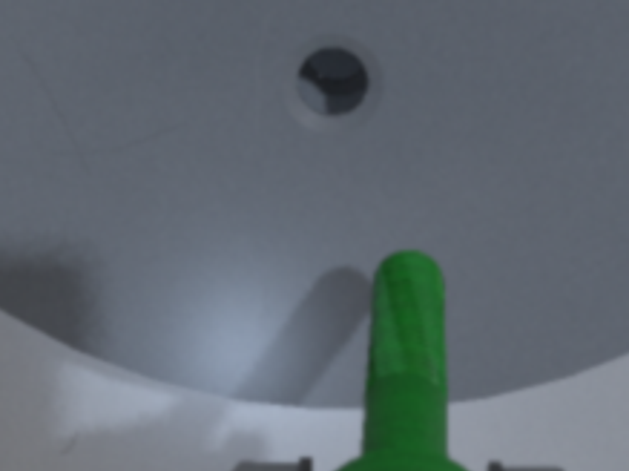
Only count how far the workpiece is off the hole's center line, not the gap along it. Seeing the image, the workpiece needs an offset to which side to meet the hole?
The left
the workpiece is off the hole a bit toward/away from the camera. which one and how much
away, 12.3 mm
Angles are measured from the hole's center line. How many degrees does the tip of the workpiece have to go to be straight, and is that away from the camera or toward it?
3°, away from the camera
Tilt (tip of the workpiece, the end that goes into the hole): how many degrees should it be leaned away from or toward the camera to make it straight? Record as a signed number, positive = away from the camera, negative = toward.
3°
